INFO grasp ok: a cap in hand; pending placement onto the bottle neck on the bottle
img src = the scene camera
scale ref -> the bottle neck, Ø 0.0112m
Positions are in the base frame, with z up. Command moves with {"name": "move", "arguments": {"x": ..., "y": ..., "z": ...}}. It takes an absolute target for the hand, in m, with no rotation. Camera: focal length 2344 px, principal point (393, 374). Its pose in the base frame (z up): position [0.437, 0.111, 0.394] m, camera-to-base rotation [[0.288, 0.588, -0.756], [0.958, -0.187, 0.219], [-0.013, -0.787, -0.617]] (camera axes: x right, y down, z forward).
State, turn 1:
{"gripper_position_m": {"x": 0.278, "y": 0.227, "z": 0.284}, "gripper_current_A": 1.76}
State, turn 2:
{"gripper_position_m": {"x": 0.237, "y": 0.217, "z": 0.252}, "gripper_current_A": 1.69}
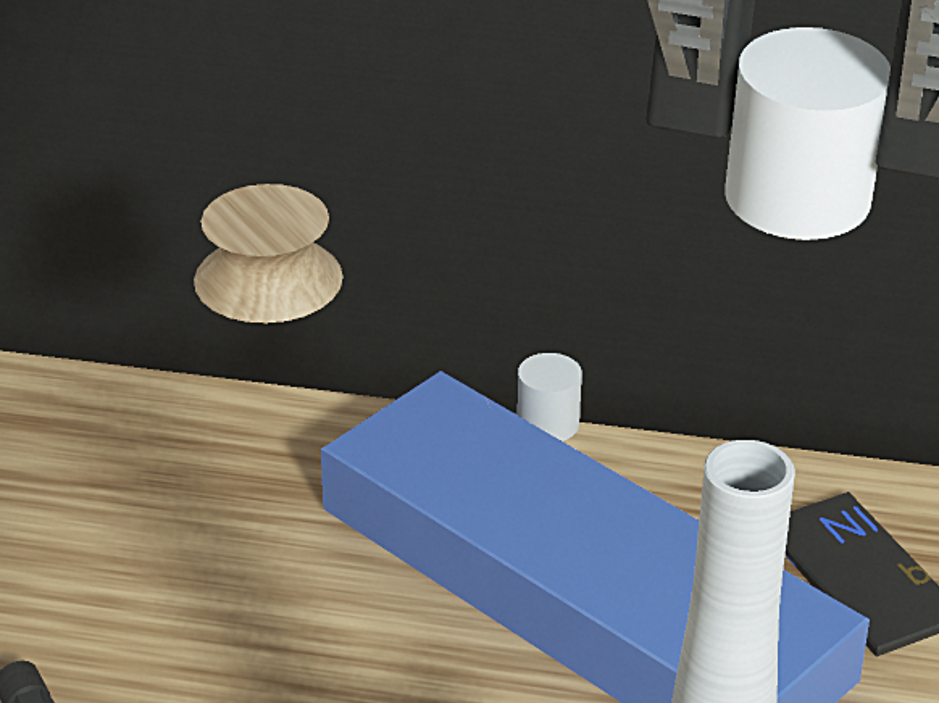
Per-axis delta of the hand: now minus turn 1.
{"x": -0.041, "y": -0.010, "z": -0.032}
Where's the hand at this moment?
{"x": 0.237, "y": 0.217, "z": 0.252}
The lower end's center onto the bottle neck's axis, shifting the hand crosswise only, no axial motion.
{"name": "move", "arguments": {"x": 0.236, "y": 0.215, "z": 0.252}}
